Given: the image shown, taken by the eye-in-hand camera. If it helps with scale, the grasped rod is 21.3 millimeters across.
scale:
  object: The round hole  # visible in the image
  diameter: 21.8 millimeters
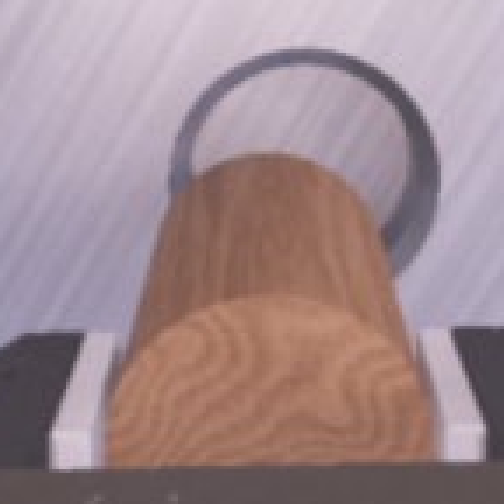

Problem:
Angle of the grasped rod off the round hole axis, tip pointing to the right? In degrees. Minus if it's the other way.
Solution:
0.9
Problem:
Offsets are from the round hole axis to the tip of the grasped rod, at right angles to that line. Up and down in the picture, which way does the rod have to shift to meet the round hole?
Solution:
Up
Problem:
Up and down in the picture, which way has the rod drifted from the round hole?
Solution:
Down
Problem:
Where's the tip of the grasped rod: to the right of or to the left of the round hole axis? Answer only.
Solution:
Left
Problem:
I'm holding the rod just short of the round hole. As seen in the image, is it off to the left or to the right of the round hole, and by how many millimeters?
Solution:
To the left, 4 mm
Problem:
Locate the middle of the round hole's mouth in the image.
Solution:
(305, 183)
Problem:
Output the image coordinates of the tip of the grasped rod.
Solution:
(268, 264)
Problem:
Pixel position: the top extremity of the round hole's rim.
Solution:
(304, 68)
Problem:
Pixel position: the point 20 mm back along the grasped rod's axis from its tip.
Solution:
(269, 330)
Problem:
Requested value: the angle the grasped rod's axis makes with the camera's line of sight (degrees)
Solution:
15.4
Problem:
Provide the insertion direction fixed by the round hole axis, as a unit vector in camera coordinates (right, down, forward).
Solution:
[-0.09, -0.26, 0.96]
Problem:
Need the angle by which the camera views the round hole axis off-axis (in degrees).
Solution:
12.9
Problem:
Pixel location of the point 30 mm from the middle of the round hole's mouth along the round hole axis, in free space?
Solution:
(322, 271)
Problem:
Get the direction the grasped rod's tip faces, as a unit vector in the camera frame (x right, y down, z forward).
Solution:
[-0.08, -0.26, 0.96]
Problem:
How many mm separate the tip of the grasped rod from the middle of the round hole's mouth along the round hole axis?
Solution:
Hard to tell when looking along the axis: roughly 0 to 15 mm. A side view would help.
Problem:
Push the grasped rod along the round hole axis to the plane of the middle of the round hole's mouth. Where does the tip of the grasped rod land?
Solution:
(268, 256)
